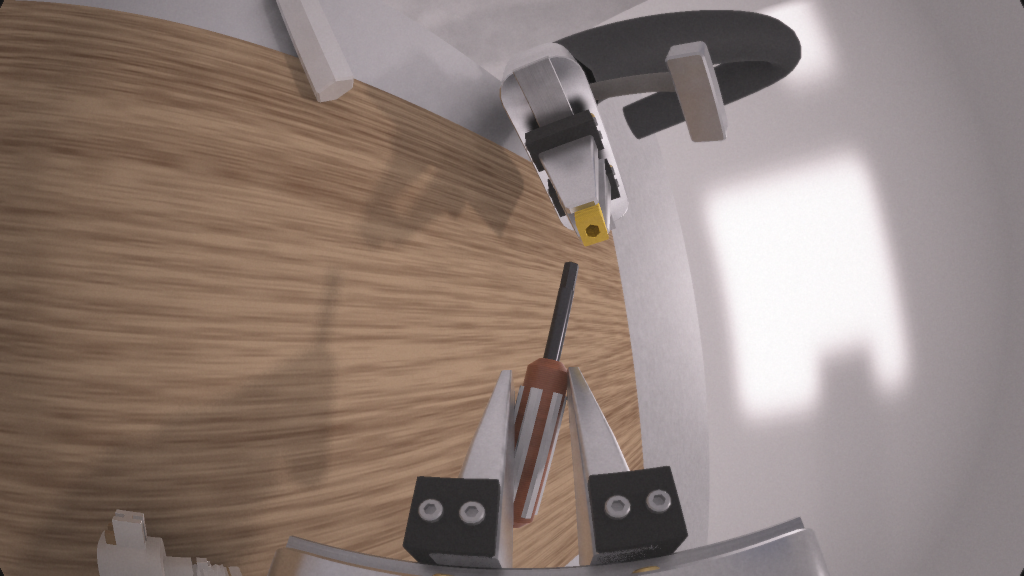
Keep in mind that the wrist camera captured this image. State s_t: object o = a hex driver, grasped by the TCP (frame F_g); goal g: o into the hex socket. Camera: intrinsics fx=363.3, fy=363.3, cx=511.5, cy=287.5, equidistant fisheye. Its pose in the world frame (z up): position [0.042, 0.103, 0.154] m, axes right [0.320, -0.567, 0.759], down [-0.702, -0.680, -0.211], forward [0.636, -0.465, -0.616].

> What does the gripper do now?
Swing the hex driver's rear end 16 deg right and 30 deg to the near side, pivoting on its leading end. Twist it 14 deg counterclockwise, as seen from its rear end. Shift the hex driver 9.2 mm right and 1.4 mm to the near side. Then guide it straight in.
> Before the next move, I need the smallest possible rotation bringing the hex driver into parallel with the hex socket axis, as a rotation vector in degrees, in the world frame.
[-6, 27, -20]
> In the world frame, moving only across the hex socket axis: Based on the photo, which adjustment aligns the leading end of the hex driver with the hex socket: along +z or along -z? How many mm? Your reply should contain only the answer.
8.7 mm +z
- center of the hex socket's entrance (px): (592,231)
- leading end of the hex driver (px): (571,264)
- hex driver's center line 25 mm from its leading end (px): (557,333)
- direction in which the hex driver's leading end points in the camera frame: [0.24, -0.92, 0.31]
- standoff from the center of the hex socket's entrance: 18.9 mm
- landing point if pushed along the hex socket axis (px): (569,237)
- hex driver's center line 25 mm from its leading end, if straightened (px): (575,312)
